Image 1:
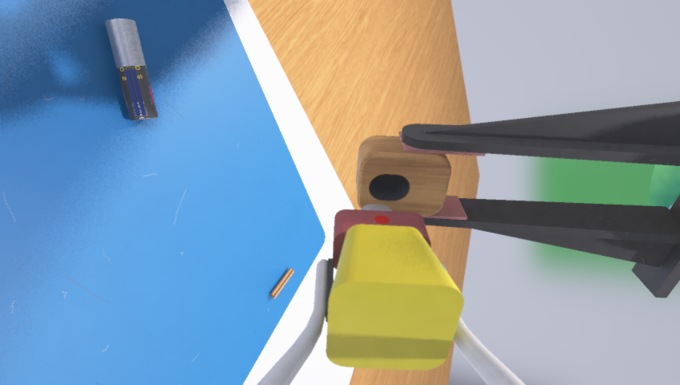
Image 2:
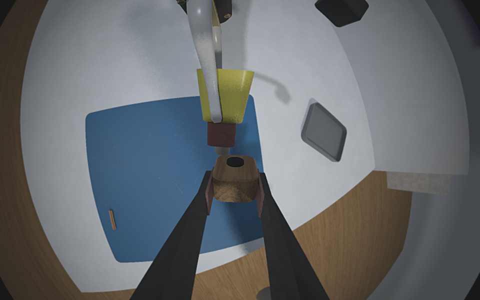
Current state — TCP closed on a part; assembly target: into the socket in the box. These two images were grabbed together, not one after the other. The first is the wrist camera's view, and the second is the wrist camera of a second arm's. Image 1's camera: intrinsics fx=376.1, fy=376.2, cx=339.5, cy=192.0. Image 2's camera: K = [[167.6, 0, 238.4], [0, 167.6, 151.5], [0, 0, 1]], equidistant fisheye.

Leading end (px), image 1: (375, 215)
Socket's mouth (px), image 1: (389, 187)
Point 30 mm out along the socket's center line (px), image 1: (399, 239)
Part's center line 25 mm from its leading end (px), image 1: (381, 258)
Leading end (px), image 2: (222, 151)
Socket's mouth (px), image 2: (235, 161)
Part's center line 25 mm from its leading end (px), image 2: (223, 115)
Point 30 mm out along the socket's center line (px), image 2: (236, 116)
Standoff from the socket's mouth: 5 mm
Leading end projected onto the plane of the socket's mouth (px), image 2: (222, 158)
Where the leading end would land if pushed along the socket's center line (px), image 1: (374, 207)
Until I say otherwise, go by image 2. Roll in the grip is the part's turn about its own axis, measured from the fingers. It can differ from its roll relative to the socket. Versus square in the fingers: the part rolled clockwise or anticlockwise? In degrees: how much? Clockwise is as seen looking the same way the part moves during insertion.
2 deg clockwise
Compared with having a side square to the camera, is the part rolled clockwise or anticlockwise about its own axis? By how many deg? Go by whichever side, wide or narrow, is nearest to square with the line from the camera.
5 deg clockwise
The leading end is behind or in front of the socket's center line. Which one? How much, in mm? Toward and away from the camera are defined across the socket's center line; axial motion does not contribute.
5 mm behind
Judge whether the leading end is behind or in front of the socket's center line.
Behind
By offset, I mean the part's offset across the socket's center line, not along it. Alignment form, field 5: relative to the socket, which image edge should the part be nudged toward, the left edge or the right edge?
Right edge
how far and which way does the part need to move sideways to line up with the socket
9 mm right
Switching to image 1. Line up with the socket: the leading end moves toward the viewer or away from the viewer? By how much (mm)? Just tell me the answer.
8 mm toward
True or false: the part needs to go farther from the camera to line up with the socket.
False
